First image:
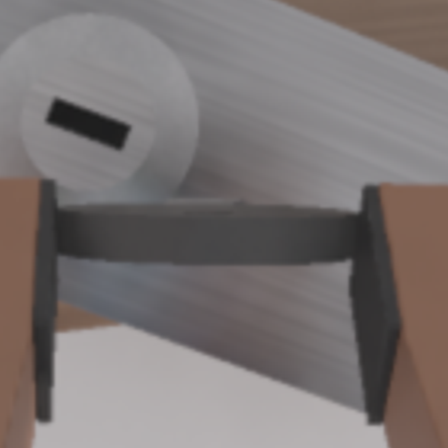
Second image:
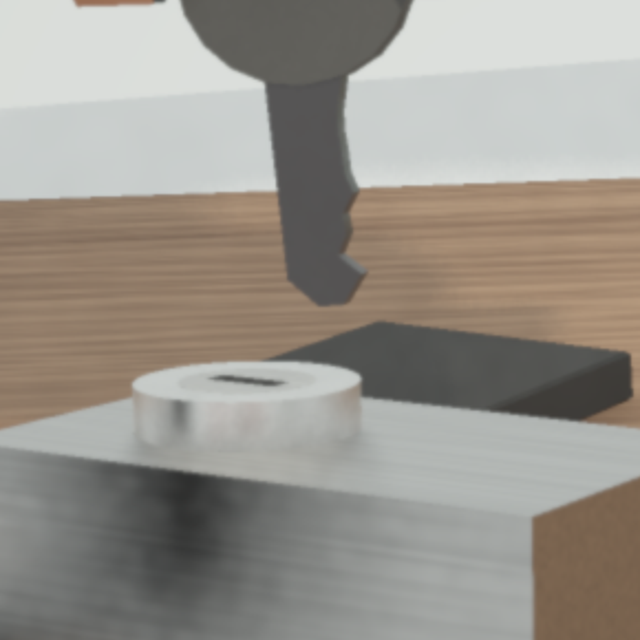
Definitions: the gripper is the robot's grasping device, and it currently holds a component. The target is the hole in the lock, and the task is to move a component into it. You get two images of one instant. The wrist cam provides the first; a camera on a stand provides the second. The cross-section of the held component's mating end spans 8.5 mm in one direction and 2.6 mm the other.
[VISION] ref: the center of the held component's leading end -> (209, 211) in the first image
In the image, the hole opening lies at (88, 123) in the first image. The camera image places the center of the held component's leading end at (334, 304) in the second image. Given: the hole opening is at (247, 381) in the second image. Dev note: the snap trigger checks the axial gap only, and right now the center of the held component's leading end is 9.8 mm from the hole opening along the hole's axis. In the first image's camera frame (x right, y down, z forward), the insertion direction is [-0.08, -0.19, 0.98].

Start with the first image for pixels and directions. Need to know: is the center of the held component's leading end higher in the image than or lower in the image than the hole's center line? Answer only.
Lower
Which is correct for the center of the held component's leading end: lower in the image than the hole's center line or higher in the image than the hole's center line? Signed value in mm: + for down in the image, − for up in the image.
8.7
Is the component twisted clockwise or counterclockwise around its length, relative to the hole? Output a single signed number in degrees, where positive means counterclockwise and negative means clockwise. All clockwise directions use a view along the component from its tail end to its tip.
20.4
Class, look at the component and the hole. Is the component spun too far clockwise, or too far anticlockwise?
anticlockwise
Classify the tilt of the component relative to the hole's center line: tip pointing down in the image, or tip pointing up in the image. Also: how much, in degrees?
Down, 2.3°
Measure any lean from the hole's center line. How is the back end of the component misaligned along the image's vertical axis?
Tilted up
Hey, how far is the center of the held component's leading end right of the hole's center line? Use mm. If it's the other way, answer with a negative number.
12.0
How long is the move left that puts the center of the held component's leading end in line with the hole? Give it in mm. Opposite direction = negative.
12.0
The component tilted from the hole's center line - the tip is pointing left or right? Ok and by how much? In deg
Right, 6.0°
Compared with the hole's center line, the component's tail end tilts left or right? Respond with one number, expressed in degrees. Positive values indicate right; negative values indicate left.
-6.0
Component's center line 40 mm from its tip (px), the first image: (206, 235)
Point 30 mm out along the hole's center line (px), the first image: (96, 134)
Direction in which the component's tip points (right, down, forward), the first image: [0.02, -0.15, 0.99]
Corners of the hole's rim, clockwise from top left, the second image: (204, 379), (223, 374), (290, 382), (272, 387)
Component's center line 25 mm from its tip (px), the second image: (306, 57)
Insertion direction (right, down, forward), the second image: [-0.01, 0.98, 0.19]
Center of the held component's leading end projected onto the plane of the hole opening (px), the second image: (336, 399)
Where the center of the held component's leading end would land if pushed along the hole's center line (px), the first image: (200, 203)
